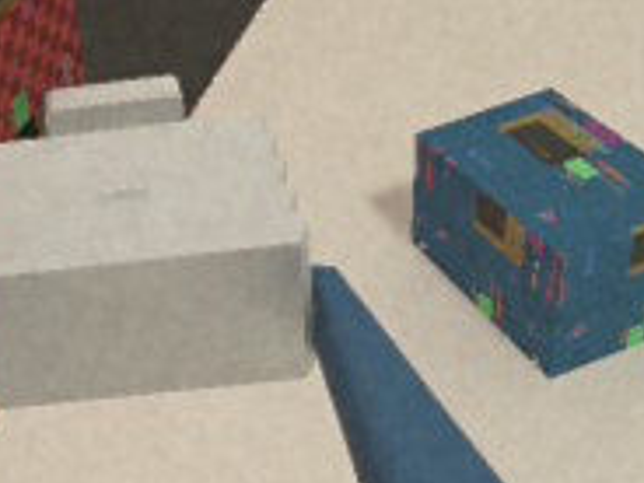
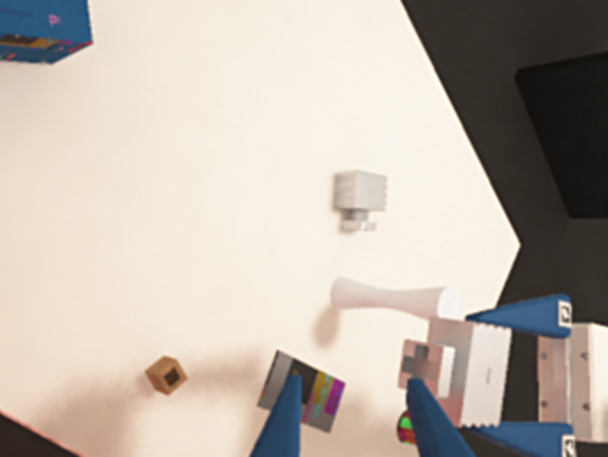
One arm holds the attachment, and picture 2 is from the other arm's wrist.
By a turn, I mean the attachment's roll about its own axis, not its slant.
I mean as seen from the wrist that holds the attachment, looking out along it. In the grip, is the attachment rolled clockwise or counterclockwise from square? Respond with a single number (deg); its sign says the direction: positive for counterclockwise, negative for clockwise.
9.1
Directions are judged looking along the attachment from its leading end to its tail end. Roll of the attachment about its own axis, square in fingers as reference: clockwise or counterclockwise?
Clockwise
